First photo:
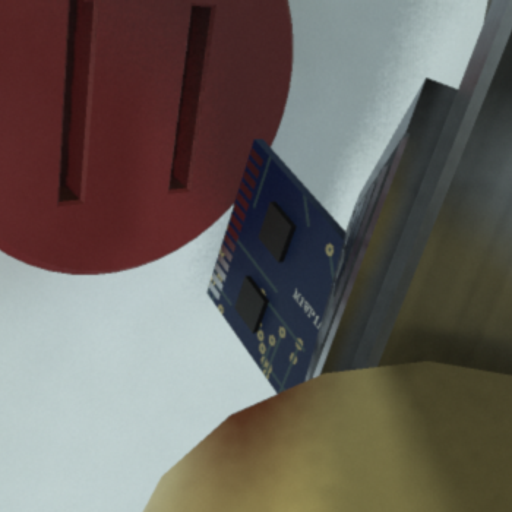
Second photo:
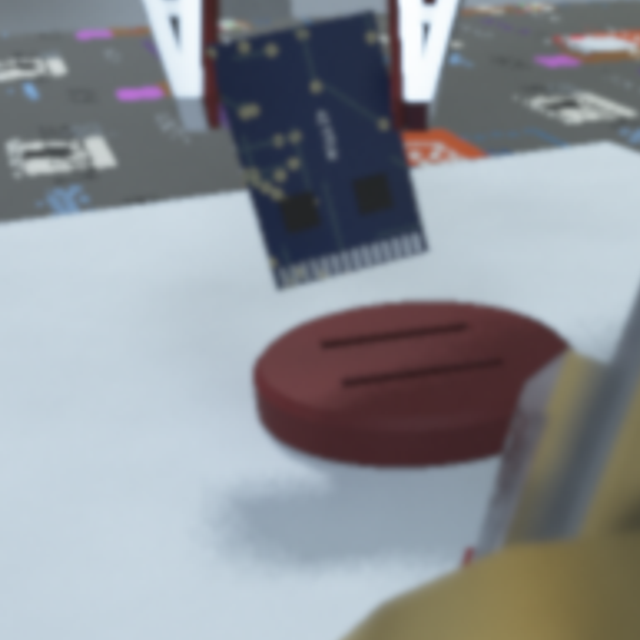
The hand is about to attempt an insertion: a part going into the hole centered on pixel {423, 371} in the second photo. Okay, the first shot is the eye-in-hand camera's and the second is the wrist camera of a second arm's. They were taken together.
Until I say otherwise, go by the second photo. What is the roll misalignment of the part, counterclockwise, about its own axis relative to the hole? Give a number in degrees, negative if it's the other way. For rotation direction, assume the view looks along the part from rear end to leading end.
-2

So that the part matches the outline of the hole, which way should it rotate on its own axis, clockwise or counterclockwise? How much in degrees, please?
counterclockwise, 2 degrees
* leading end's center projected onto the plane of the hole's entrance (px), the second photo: [362, 372]
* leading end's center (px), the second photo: [353, 270]
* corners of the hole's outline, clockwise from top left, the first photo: [193, 6], [213, 7], [188, 189], [170, 191]

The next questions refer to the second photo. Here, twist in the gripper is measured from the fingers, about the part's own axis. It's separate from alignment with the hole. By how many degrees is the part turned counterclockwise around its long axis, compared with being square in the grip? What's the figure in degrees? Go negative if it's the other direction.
9
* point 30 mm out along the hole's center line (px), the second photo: [414, 222]
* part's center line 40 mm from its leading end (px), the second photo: [296, 50]
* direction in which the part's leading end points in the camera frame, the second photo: [0.19, 0.88, 0.44]
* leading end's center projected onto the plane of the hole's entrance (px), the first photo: [164, 168]
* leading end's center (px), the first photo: [232, 219]
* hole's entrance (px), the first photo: [190, 103]
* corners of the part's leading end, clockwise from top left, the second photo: [276, 290], [427, 250], [429, 251], [277, 291]

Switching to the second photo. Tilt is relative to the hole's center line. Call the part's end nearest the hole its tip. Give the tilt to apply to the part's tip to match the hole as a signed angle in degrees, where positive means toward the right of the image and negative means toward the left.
-10°
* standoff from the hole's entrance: 20.9 mm
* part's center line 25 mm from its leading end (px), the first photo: [308, 317]

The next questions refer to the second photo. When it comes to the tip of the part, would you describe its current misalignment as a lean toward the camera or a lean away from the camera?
Toward

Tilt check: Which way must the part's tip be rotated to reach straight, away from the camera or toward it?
The tip must be rotated 5° away from the camera.
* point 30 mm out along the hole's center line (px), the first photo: [298, 174]

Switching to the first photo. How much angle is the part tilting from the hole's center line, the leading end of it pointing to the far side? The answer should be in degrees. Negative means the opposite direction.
1
